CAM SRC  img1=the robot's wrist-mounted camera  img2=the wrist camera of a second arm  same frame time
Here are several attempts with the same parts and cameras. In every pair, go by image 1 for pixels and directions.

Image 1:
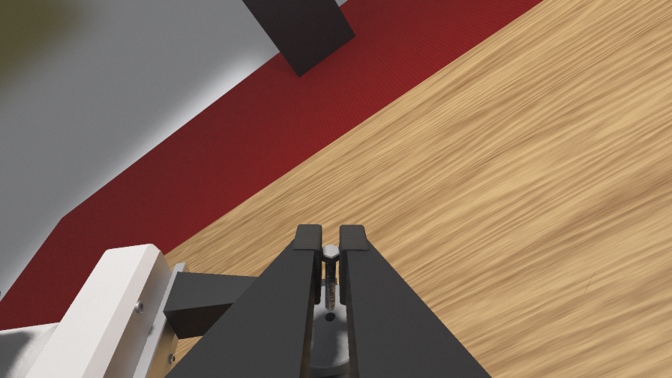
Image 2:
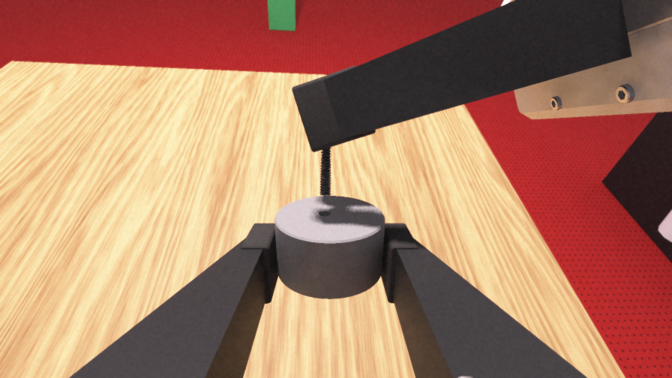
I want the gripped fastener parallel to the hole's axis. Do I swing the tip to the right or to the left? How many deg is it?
10° right
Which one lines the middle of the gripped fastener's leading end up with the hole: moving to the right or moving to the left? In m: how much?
0.001 m left
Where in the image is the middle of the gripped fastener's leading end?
(330, 306)
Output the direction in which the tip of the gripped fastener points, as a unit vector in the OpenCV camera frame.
[-0.02, 0.83, 0.56]

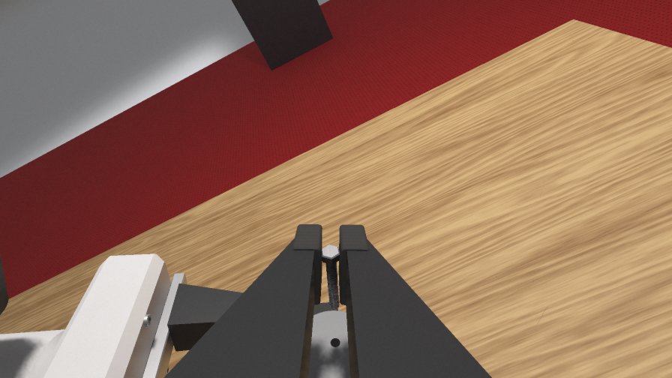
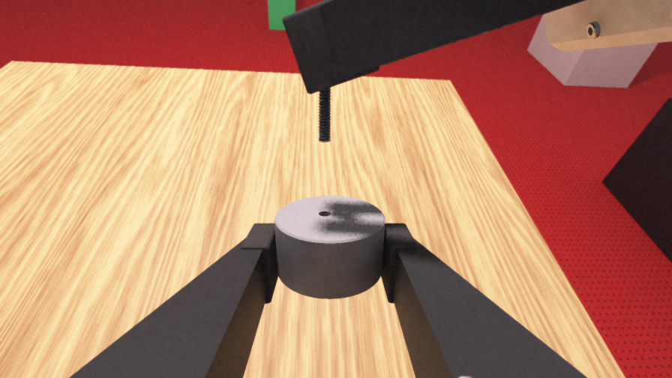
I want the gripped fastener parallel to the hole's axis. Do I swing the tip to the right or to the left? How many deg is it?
2° left
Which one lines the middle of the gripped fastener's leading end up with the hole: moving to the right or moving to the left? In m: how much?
0.000 m
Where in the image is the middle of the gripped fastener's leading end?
(334, 305)
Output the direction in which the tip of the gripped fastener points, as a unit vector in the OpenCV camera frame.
[0.05, 0.81, 0.58]
